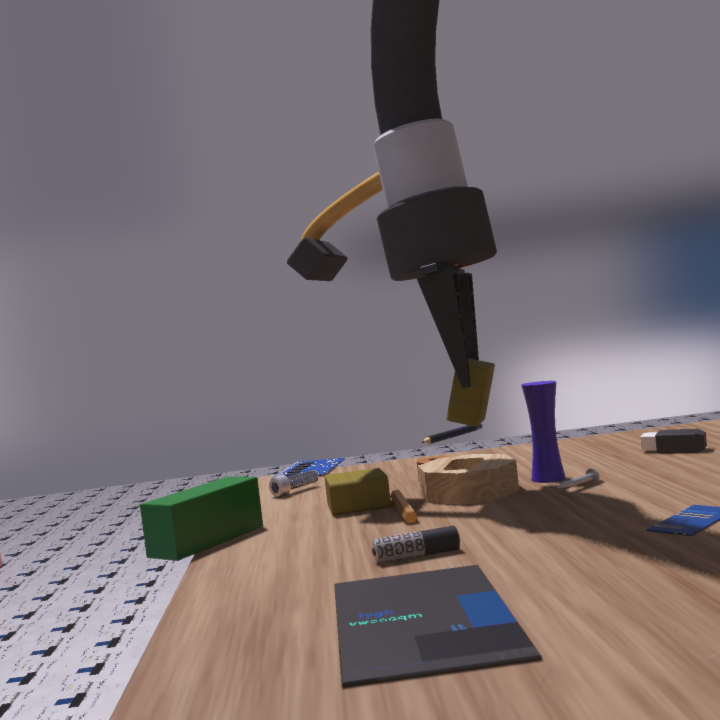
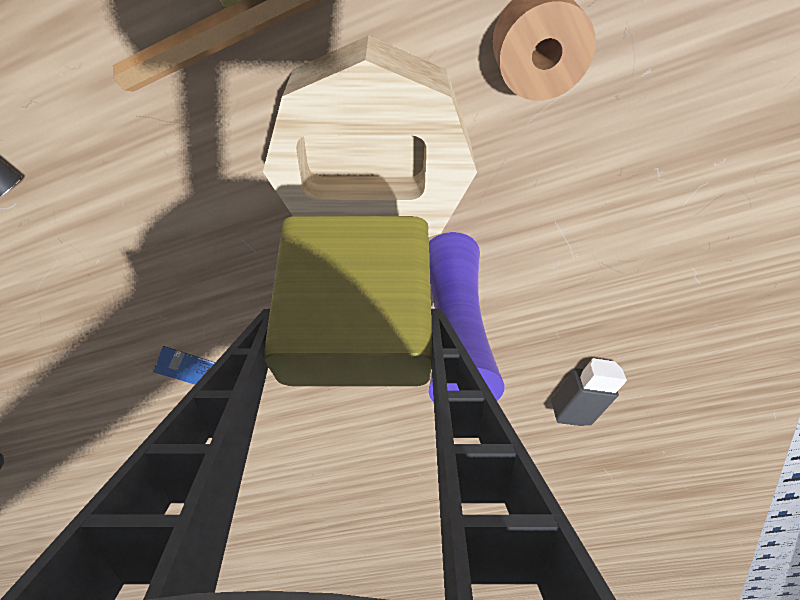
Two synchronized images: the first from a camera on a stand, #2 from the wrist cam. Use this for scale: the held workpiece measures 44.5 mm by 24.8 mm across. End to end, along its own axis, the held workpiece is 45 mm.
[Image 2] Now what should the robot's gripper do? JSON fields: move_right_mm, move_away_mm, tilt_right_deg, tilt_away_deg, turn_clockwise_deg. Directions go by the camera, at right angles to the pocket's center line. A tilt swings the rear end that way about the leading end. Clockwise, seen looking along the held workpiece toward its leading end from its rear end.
{"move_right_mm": -0.6, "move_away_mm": -5.1, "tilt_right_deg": -2, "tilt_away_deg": -16, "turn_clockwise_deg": 0}
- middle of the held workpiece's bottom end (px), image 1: [465, 419]
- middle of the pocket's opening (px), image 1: [464, 463]
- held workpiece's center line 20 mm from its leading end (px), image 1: [470, 394]
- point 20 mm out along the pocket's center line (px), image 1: [461, 438]
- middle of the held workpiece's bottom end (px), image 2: [357, 239]
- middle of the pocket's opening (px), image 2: [362, 169]
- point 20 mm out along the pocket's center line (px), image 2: [359, 200]
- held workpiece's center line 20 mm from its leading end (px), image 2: [354, 294]
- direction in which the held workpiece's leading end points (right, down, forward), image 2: [0.00, -0.88, 0.48]
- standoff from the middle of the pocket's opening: 34.3 mm
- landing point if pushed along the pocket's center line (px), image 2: [363, 181]
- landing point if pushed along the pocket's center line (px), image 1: [470, 463]
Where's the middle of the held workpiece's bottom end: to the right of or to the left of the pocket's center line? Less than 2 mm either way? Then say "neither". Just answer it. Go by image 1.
right
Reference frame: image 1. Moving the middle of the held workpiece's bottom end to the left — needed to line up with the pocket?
yes
